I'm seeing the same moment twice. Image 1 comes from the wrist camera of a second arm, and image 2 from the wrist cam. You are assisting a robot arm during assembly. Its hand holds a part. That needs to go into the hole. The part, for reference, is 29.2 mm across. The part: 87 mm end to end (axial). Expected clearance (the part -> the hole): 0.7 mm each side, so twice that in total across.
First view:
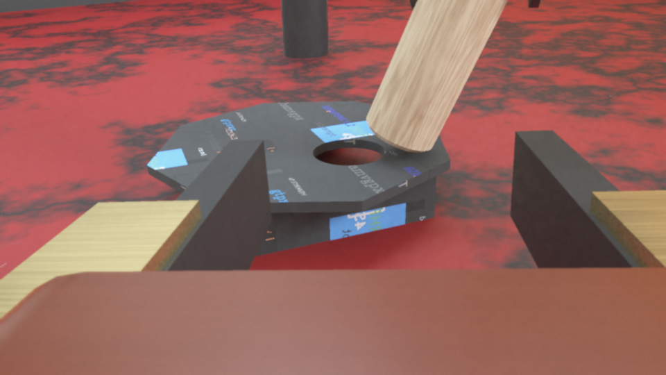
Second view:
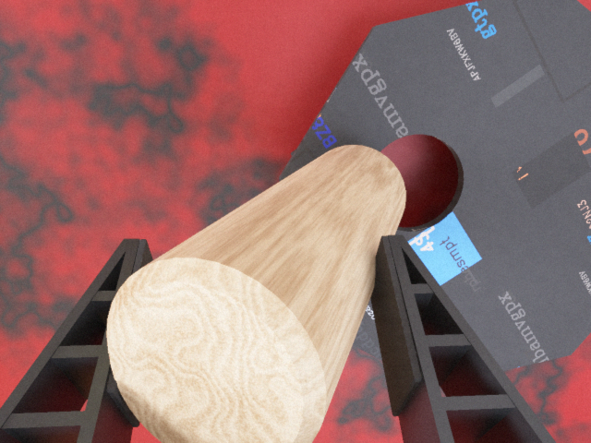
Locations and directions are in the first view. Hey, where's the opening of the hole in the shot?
(349, 151)
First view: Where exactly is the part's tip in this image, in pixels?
(397, 135)
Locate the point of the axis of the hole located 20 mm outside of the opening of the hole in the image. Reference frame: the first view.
(348, 105)
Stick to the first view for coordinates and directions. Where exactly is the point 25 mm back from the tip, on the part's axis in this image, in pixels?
(424, 80)
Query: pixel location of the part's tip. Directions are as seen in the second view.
(355, 194)
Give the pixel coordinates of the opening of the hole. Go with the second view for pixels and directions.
(415, 184)
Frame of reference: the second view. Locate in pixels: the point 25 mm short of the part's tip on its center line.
(333, 220)
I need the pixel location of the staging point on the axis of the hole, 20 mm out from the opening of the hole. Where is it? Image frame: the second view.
(439, 201)
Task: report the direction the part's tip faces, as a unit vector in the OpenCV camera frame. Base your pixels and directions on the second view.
[0.32, -0.30, 0.90]
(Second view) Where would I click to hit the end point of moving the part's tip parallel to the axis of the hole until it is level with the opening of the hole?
(350, 187)
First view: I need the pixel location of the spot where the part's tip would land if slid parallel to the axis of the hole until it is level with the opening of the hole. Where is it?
(397, 154)
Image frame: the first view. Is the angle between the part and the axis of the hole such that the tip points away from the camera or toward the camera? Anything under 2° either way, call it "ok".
Away
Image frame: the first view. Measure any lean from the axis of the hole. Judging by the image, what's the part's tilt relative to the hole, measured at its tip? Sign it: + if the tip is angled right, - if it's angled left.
-22°
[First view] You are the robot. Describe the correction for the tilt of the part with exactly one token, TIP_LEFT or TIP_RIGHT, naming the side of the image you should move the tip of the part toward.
TIP_RIGHT
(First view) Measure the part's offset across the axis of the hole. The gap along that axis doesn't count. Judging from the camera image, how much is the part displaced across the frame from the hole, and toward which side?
20.0 mm toward the right
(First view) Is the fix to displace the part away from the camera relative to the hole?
Yes
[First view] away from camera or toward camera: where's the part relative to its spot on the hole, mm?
toward camera, 2.9 mm
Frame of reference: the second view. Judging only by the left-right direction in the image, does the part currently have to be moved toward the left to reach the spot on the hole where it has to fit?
No
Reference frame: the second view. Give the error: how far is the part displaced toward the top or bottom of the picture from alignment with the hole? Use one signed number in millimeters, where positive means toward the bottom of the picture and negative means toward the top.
+0.8 mm
